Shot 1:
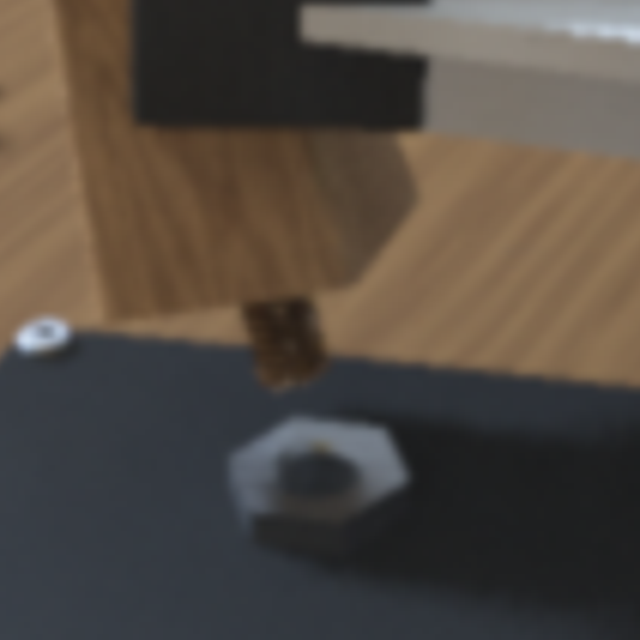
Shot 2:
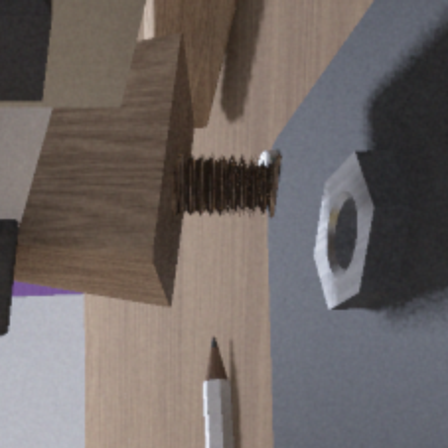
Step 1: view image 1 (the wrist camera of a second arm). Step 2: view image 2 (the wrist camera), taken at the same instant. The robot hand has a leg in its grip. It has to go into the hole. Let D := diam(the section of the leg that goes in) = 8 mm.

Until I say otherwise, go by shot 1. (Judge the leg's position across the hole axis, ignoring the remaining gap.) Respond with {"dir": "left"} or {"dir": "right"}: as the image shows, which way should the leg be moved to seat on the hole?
{"dir": "right"}

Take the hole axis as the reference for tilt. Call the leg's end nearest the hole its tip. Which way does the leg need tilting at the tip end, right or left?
Left

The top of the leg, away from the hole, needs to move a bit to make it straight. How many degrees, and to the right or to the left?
11° to the right

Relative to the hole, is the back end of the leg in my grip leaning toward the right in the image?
No

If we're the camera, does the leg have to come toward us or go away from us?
toward us

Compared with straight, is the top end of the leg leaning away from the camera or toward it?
Away

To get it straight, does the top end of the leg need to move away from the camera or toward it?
Toward

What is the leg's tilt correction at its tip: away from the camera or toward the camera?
The tip needs 13° away from the camera.
